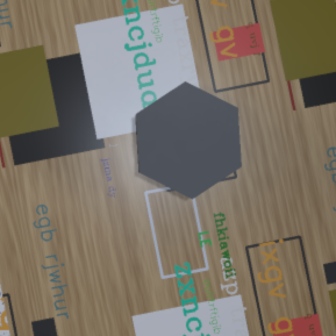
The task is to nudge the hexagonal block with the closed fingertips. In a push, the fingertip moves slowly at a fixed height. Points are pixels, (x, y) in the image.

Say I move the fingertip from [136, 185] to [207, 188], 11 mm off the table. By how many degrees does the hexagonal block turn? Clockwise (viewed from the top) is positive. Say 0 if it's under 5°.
-19
